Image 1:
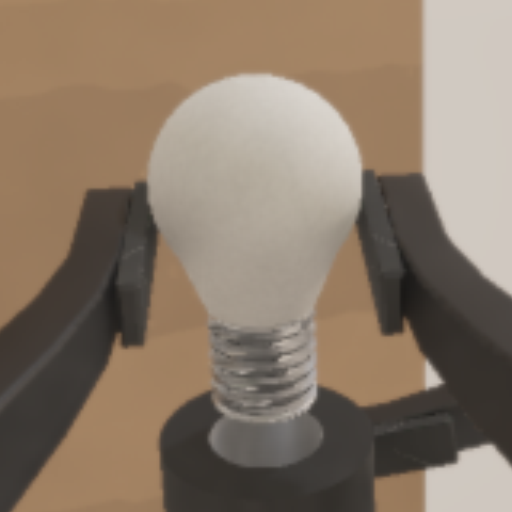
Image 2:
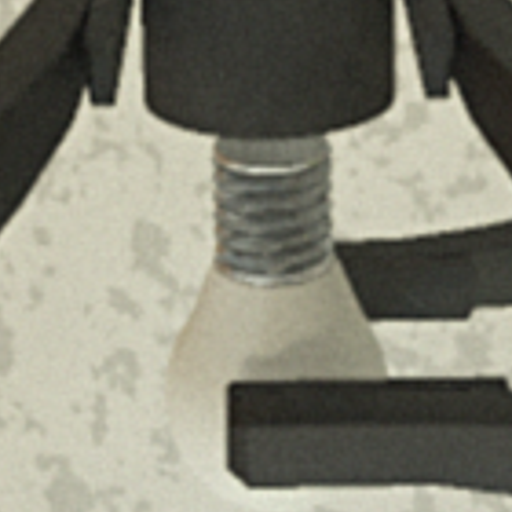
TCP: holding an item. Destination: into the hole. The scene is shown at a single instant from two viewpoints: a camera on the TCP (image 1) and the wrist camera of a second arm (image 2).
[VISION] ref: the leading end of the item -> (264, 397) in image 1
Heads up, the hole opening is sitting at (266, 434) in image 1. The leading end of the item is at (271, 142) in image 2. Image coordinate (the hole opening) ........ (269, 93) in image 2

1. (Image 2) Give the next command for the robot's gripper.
It's lined up and straight, so slide it straight in.
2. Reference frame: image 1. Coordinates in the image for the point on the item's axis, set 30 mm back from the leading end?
(253, 143)
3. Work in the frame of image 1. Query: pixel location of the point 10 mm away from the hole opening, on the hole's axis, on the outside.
(262, 356)
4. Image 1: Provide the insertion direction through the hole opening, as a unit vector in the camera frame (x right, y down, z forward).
[0.04, 0.93, 0.35]
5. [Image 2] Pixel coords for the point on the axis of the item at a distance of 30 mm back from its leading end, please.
(278, 428)
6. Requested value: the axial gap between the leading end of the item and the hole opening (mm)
5 mm
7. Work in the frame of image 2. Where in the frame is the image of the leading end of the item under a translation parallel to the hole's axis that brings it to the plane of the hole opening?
(270, 93)
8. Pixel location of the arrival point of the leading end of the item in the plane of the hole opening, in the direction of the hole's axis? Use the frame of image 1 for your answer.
(266, 435)
